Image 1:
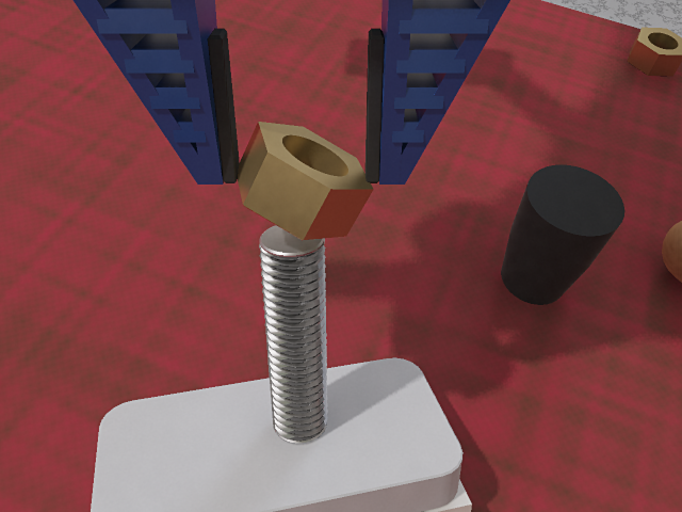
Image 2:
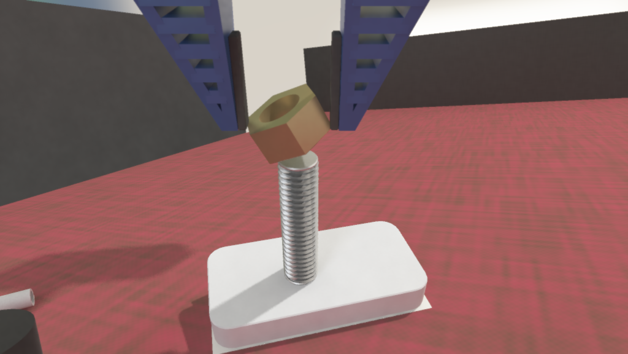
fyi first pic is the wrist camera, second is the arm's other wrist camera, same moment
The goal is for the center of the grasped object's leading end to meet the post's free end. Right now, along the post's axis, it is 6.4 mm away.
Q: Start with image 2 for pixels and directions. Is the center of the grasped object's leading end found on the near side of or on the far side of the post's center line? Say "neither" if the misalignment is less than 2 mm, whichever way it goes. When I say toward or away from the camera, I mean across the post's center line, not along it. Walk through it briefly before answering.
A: Image 2: leading end at (297, 138), post at (297, 158)
Image 1: leading end at (290, 205), post at (291, 237)
Let g be the gap along the axis, d the offset away from image 2's camera, and s the offset to the right in image 2
s ≈ 0.0 mm
In image 2 it looks 5.4 mm out along the axis: 0.85 g + 0.52 d = 5.4
In image 1 it looks 5.5 mm out along the axis: 0.87 g - 0.5 d + 0.02 s = 5.5
Solving: g = 6.3 mm, d = 0.0 mm
Answer: neither
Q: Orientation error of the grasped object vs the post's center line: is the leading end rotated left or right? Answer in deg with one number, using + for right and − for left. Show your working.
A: Leading end at (297, 138)
10 mm back along its center line: (279, 108)
If it were straight, that would be at (296, 104)
The difference has a component of 17.3 px left
At about 3.82 px/mm, that's 17.3 / 3.82 = 4.5 mm
Its rear end leans asin(4.5 / 10) = 27° that way, so its leading end points right
Answer: +27
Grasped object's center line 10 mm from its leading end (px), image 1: (315, 156)
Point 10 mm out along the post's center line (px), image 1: (289, 185)
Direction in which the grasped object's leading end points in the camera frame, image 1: [-0.45, 0.77, 0.45]
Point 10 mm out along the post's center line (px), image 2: (297, 126)
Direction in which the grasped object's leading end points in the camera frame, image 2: [0.45, 0.73, 0.52]
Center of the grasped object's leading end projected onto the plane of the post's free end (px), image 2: (297, 158)
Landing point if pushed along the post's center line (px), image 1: (291, 237)
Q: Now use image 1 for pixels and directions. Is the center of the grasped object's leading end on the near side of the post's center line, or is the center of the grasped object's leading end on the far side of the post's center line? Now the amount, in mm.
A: 0.0 mm
